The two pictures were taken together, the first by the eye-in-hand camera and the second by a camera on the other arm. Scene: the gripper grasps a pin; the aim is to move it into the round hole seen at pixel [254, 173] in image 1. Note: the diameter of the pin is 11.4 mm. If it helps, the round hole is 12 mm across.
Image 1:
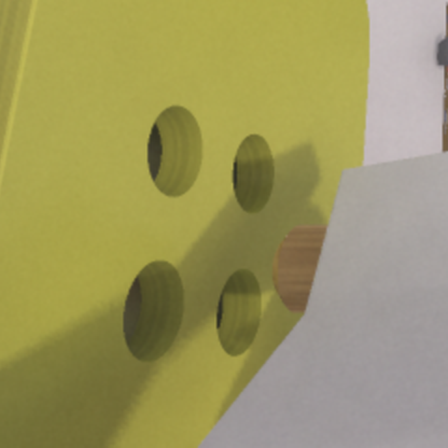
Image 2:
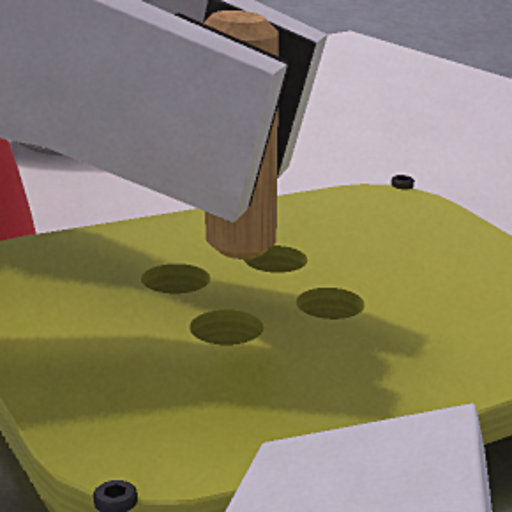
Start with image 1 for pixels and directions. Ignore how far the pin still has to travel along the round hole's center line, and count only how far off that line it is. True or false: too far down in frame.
True
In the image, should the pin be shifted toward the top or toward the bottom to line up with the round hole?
Toward the top
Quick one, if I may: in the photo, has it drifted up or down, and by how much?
Down, 13 mm
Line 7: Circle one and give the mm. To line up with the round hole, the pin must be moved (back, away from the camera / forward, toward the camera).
Back, away from the camera, 7 mm
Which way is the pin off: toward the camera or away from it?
Toward the camera, 7 mm.
